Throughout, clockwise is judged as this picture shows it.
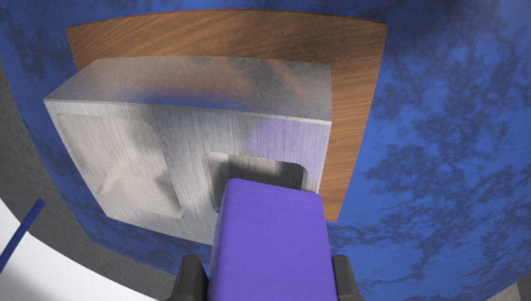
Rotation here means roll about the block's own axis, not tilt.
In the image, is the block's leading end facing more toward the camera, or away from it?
Away

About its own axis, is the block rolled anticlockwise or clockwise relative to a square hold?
Clockwise
